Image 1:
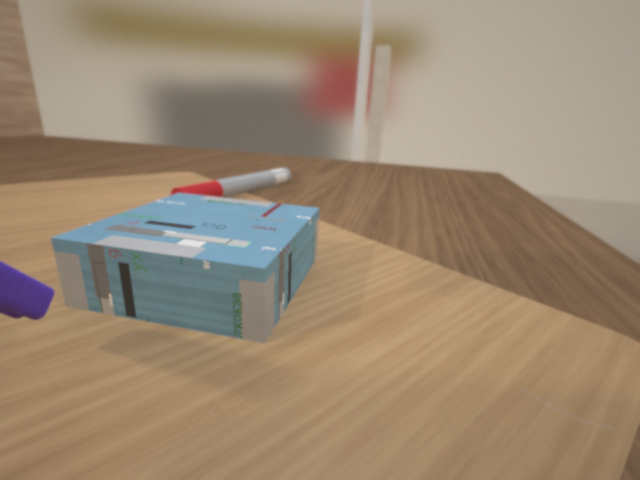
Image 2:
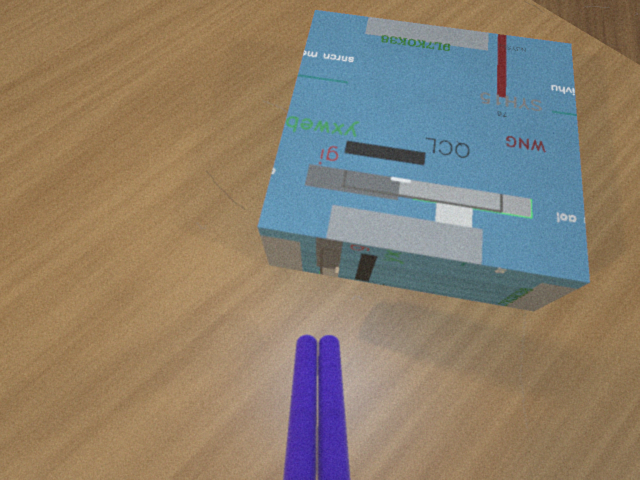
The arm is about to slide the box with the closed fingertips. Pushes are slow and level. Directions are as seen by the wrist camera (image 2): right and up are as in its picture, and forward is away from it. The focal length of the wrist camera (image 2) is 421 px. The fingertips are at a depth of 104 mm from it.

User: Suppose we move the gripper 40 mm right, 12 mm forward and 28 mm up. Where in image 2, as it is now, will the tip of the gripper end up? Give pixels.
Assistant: (462, 237)

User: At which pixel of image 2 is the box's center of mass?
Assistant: (420, 154)

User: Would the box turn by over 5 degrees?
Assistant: Yes
